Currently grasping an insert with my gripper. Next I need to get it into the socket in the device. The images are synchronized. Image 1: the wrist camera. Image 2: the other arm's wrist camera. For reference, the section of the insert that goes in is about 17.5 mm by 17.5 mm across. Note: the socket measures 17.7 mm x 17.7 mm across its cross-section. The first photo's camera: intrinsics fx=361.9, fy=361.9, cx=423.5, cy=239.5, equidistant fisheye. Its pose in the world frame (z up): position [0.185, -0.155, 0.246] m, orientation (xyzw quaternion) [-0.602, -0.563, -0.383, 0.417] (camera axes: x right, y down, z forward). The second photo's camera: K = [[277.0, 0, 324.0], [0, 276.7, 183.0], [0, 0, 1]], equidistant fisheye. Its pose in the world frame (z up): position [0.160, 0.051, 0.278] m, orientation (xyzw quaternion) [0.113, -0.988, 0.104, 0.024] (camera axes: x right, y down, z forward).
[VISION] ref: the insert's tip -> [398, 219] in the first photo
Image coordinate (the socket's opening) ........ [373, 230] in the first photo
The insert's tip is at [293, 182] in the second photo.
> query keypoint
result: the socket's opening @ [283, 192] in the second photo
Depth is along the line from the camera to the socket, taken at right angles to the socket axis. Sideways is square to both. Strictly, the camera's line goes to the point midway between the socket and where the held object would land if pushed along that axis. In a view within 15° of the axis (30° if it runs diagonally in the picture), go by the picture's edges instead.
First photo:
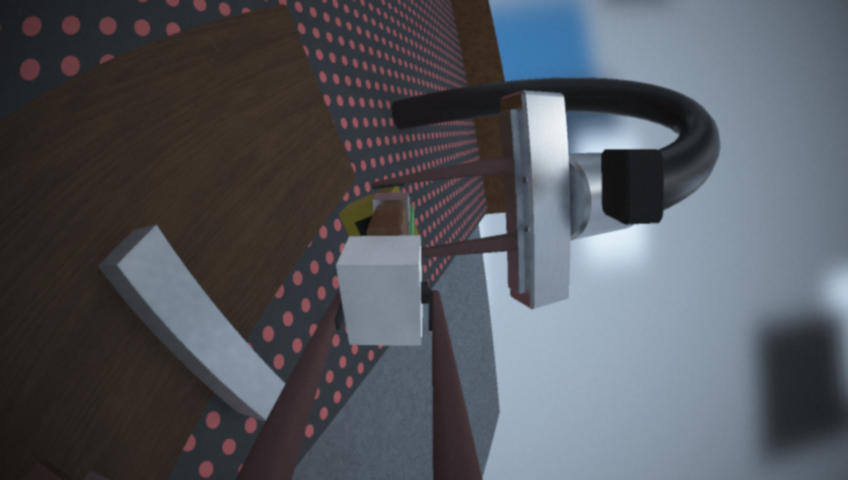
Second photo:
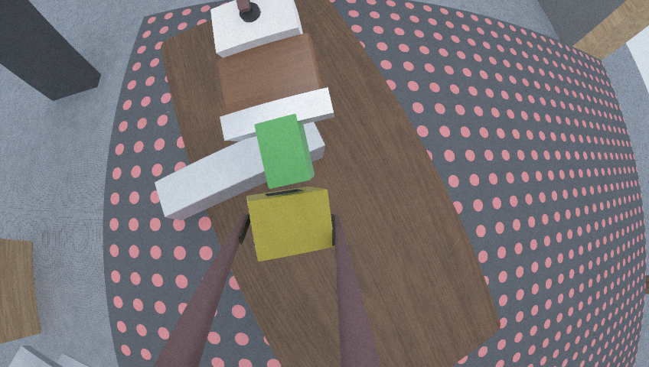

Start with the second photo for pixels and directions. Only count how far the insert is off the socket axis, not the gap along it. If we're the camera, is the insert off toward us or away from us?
toward us
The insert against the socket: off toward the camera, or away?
toward the camera
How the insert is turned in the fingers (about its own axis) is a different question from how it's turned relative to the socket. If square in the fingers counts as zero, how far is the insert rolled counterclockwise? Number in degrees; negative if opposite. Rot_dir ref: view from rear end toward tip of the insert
0
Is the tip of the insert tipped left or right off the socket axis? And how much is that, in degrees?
5 degrees right
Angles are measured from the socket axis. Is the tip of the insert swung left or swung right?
It's swung right.
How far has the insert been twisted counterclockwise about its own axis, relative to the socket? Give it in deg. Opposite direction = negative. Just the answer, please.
-21
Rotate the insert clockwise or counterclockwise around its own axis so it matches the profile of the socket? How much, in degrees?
21 degrees counterclockwise
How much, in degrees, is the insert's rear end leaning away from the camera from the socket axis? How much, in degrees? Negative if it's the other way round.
-2
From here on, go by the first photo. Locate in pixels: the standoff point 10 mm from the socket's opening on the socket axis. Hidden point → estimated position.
[370, 236]
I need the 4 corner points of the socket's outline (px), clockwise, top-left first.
[354, 222], [381, 211], [393, 238], [367, 248]
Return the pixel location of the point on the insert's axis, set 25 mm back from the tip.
[394, 238]
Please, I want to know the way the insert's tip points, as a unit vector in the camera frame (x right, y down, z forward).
[0.01, -0.43, 0.90]
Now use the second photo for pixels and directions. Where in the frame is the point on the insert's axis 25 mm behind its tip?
[280, 125]
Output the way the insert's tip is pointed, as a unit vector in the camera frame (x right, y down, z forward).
[0.22, 0.97, 0.11]
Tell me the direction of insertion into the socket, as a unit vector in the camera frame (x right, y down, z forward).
[0.13, 0.99, 0.06]
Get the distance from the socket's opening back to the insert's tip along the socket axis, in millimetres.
5.1
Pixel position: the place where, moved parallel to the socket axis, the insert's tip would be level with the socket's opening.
[294, 193]
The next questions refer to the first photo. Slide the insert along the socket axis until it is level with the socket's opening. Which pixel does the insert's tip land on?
[399, 216]
